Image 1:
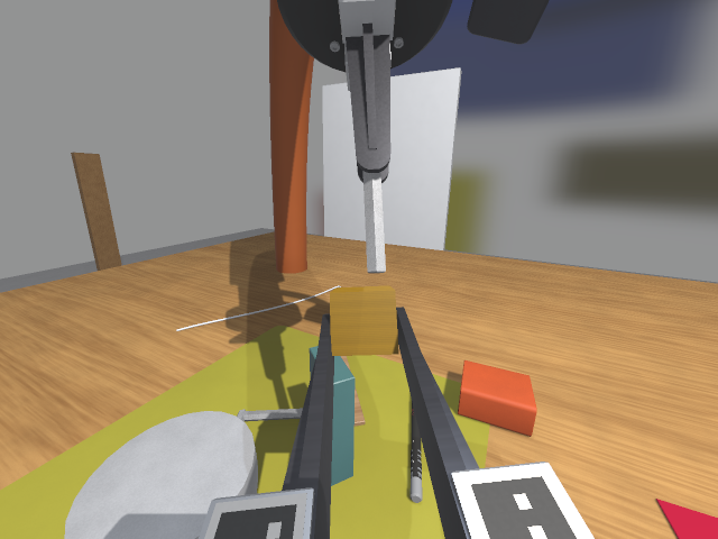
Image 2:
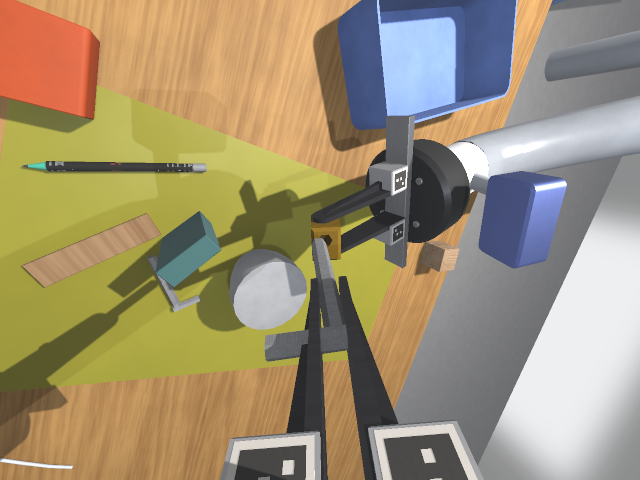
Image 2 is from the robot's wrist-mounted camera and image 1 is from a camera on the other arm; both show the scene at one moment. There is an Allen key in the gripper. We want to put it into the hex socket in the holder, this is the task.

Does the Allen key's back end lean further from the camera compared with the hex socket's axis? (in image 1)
no

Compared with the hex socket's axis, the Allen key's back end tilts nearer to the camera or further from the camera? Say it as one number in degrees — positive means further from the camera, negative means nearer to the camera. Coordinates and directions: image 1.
-4

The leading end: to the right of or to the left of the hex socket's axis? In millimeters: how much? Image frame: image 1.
right, 1.5 mm

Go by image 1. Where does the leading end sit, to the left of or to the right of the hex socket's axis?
right

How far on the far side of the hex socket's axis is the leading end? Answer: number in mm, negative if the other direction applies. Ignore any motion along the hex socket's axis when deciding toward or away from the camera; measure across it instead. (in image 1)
+3.8

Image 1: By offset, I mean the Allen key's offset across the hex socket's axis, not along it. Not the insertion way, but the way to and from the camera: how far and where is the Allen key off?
3.8 mm too far from the camera
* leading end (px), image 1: [376, 272]
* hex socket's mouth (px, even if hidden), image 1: [373, 288]
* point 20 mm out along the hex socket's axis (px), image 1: [370, 234]
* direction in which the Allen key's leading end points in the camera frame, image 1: [0.04, 0.99, -0.12]
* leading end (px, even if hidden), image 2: [318, 243]
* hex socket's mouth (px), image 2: [325, 240]
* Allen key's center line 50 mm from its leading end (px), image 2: [331, 307]
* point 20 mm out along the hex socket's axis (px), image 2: [327, 259]
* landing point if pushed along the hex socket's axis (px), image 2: [318, 238]
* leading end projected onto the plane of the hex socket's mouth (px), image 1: [377, 288]
